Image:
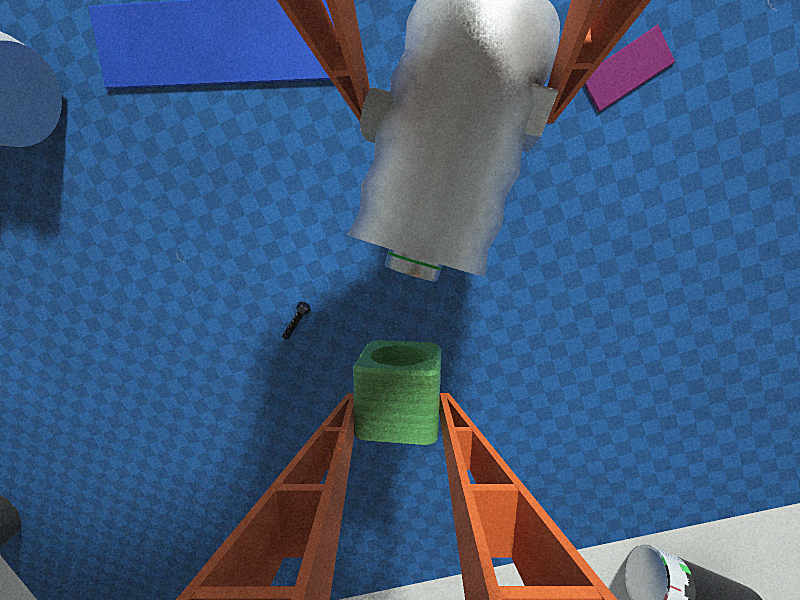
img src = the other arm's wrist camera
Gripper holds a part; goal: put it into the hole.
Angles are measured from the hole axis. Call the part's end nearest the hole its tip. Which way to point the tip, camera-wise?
Away from the camera.
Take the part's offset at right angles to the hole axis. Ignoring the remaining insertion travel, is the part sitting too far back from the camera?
Yes.
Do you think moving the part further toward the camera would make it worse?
No
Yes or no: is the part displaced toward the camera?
No
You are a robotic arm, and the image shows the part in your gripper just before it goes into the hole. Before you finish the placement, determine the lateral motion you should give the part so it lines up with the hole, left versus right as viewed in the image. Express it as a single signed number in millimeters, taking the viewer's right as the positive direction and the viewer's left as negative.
-3.4 mm
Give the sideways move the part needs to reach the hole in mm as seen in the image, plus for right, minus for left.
-3.4 mm
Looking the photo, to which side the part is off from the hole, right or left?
Right
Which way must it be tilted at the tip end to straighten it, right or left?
right
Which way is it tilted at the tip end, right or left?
left
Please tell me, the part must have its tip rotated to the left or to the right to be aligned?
To the right.
